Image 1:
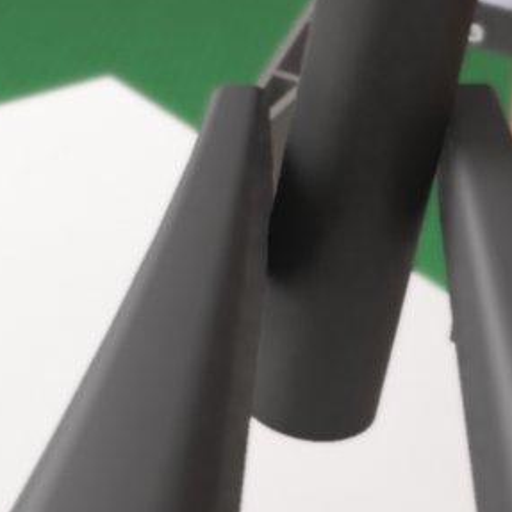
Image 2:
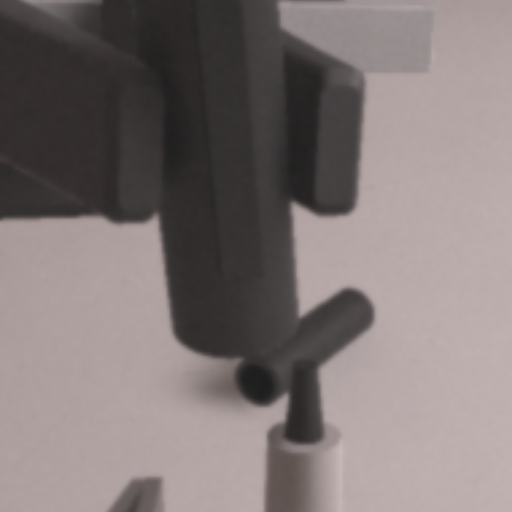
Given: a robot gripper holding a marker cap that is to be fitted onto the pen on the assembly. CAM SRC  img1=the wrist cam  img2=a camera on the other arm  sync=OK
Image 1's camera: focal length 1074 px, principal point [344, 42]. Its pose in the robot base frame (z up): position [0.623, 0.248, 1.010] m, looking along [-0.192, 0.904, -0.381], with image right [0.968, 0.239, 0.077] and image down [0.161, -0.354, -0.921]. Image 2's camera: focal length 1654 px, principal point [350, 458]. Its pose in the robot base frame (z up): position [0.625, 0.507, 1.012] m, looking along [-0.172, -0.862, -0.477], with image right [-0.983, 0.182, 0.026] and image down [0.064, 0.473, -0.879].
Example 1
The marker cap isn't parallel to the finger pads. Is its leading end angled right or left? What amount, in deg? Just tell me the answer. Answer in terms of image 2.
Right, 12 deg
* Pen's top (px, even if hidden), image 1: [204, 472]
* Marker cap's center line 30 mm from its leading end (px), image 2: [213, 82]
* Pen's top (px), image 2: [305, 364]
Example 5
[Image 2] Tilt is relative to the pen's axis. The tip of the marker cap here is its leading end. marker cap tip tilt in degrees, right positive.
4
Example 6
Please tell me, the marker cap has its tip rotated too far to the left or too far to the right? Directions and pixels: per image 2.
Too far to the right.
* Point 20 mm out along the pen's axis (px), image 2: [307, 206]
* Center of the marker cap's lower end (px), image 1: [306, 398]
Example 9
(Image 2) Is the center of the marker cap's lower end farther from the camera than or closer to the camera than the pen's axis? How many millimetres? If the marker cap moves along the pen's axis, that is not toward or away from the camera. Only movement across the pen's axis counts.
Closer, 6 mm
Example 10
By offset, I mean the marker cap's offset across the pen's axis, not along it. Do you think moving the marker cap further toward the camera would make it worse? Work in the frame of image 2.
Yes
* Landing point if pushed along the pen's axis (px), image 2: [236, 386]
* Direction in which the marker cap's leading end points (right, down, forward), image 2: [0.04, 0.78, 0.62]
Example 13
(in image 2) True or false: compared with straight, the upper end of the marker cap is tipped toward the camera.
True
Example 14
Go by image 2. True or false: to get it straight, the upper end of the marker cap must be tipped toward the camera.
False
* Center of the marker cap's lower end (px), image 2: [235, 323]
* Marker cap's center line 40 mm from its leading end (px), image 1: [390, 28]
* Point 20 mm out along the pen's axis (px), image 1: [210, 311]
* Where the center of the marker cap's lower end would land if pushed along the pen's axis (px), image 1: [301, 459]
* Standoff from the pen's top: 8 mm
